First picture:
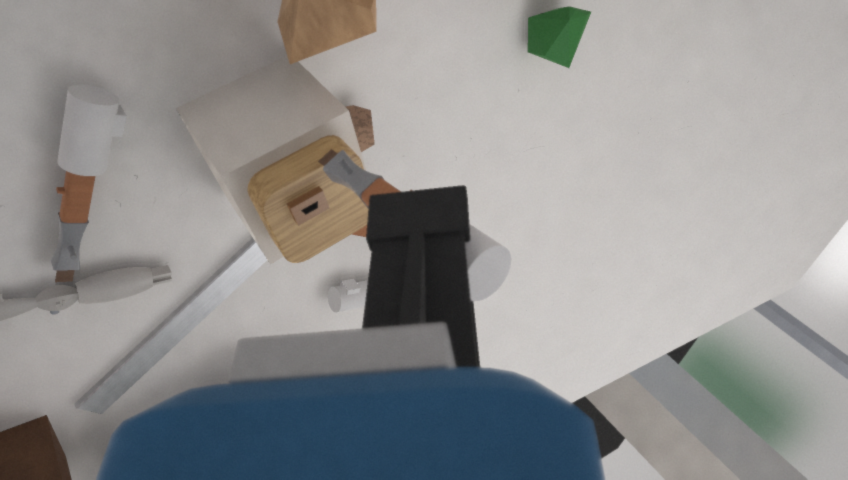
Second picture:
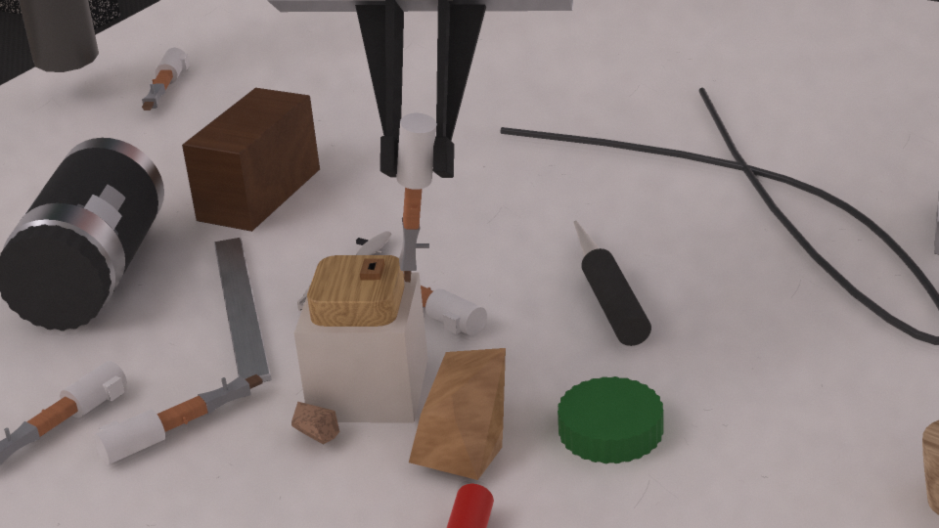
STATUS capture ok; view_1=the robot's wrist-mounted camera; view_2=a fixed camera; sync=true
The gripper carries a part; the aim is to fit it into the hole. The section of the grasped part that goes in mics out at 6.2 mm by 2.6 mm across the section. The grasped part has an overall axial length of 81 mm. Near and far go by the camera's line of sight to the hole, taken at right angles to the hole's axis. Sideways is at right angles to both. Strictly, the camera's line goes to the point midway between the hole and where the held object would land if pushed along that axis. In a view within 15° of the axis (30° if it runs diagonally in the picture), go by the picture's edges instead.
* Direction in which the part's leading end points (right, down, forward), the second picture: [-0.08, 0.79, 0.60]
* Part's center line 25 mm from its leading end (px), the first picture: (365,186)
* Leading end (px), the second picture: (406,278)
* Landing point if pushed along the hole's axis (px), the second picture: (406,279)
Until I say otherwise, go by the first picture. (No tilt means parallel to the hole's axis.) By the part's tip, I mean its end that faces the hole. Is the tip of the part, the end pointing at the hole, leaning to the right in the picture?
No
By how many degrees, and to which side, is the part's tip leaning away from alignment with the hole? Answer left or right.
7 degrees, left
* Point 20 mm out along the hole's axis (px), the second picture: (367,228)
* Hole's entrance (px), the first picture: (310,208)
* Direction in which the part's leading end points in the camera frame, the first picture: [-0.59, -0.44, 0.67]
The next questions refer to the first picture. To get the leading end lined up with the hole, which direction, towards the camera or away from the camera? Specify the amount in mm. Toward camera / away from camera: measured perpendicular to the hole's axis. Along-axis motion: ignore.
14.3 mm away
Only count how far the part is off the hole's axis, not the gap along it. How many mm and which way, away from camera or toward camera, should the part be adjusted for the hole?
14.3 mm away from the camera.
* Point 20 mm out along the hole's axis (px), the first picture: (337,242)
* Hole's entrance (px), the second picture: (371,266)
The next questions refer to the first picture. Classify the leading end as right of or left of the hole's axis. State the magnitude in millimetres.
15.3 mm right
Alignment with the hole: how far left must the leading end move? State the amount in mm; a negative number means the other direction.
+15.3
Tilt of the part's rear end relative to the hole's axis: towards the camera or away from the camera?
Towards
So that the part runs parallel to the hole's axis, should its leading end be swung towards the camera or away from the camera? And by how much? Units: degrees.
8 degrees towards
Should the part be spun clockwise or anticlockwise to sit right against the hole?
clockwise
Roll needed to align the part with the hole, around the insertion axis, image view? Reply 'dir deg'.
cw 13
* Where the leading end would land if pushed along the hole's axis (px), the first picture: (325,156)
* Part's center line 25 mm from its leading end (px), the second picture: (410,233)
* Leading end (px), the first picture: (326,157)
